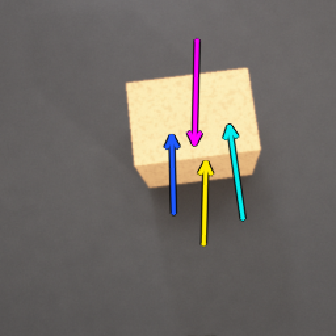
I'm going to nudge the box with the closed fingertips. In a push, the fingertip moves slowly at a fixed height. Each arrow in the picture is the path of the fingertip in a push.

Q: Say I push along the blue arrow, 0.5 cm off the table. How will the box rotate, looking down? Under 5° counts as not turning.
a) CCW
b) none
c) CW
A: c
